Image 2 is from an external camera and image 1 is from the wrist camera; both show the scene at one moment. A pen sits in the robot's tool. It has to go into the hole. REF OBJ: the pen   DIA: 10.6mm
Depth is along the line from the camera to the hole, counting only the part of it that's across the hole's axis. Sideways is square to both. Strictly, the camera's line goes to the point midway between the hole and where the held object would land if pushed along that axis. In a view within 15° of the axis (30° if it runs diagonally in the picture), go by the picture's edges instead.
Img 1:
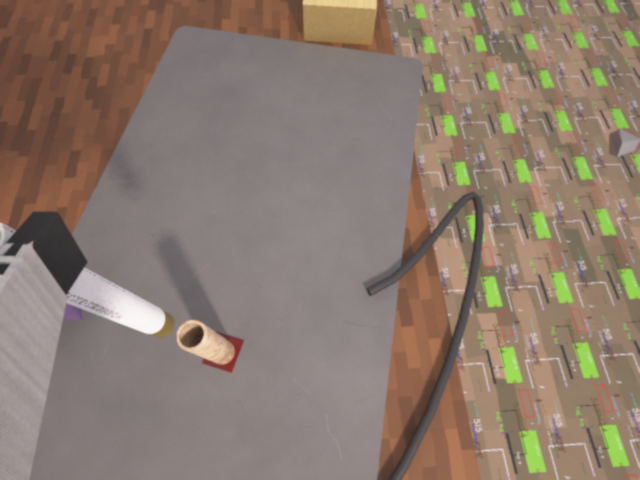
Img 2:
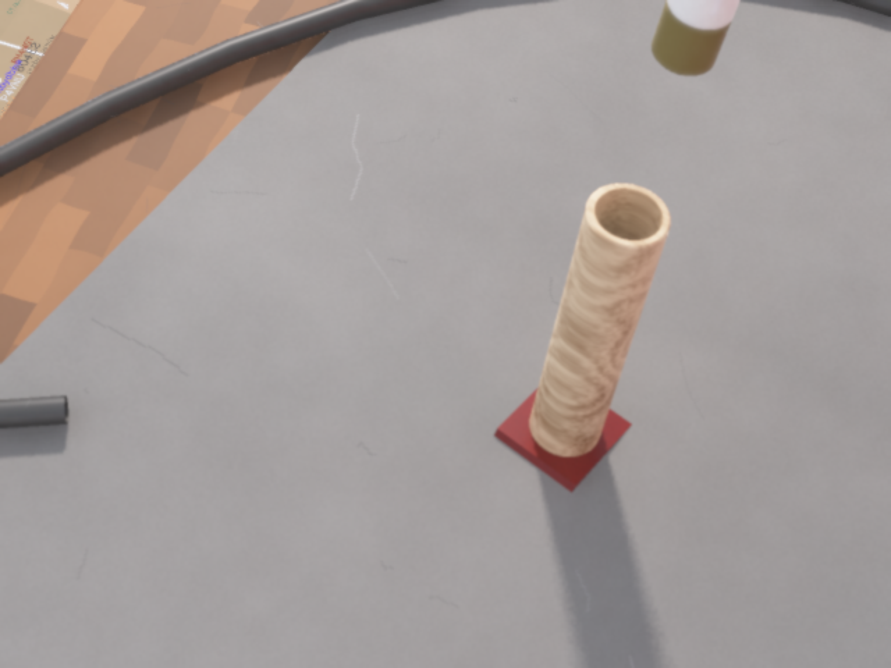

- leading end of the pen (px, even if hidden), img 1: (163, 325)
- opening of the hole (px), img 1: (191, 335)
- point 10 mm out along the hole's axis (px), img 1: (185, 331)
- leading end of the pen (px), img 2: (681, 56)
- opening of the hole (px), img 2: (628, 214)
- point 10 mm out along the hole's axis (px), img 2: (640, 176)
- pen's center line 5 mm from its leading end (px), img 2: (690, 33)
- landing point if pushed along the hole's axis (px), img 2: (635, 208)
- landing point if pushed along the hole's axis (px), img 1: (189, 338)

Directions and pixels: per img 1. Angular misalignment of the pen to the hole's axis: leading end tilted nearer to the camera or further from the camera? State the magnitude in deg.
nearer, 3°

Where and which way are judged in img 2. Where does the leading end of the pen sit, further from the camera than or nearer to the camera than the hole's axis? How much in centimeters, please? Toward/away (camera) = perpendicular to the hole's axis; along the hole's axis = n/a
further, 0.18 cm

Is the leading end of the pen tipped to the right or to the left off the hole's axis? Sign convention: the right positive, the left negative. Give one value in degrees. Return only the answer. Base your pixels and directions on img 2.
-3

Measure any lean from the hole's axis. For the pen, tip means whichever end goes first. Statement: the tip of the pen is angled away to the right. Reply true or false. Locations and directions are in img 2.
false
